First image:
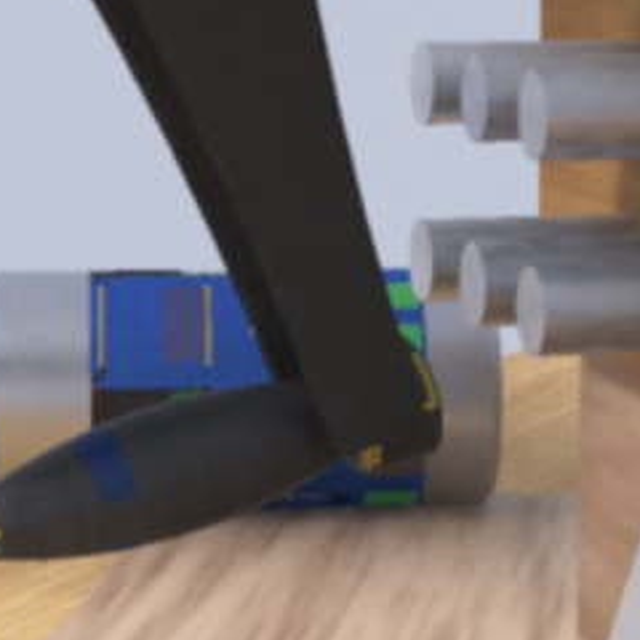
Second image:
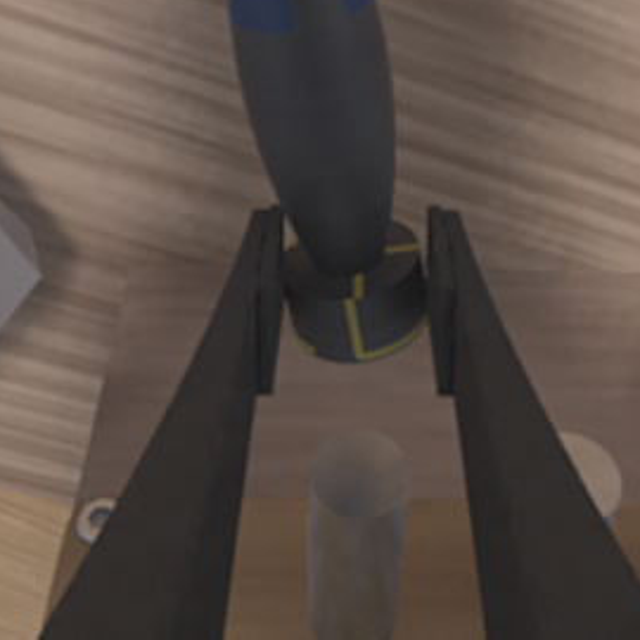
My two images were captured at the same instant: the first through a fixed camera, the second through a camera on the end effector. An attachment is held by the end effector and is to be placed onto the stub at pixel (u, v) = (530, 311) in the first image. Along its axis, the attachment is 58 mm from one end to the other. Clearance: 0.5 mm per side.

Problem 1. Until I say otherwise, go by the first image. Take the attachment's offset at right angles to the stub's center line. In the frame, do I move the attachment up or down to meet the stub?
up
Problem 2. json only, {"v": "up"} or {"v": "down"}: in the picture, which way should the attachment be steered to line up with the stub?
{"v": "up"}
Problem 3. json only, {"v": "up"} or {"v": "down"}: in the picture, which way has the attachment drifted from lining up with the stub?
{"v": "down"}
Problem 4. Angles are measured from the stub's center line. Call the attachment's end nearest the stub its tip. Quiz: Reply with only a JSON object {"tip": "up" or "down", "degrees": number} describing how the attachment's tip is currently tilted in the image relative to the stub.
{"tip": "up", "degrees": 13}
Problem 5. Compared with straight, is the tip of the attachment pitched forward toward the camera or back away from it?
The tip is pitched back away from the camera.
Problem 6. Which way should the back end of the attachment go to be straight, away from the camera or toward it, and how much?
Away from the camera, 9 degrees.
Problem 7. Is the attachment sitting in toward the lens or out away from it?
out
